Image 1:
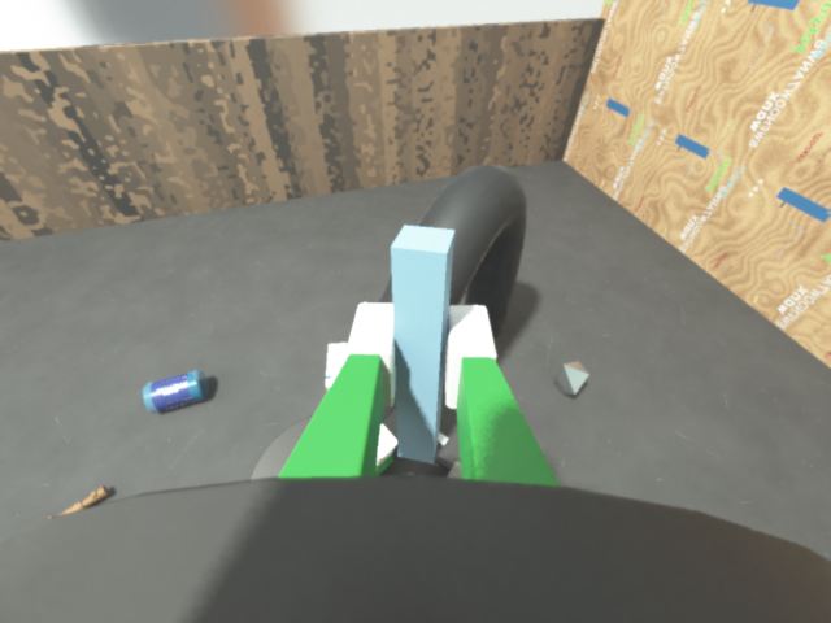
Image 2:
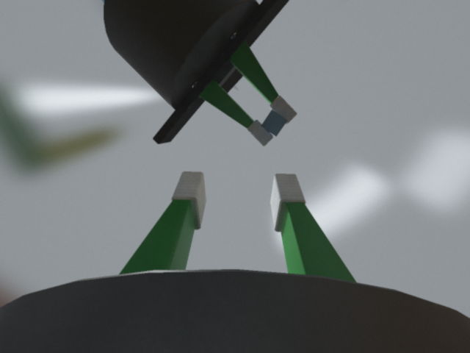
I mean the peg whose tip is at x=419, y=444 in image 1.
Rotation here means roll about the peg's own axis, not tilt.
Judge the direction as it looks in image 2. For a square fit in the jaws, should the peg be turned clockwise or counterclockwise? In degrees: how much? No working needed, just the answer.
Clockwise, 11 deg

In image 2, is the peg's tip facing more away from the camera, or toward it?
Toward

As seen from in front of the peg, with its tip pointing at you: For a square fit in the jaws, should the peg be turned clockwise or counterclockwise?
Clockwise

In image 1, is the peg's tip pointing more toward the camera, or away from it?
Away
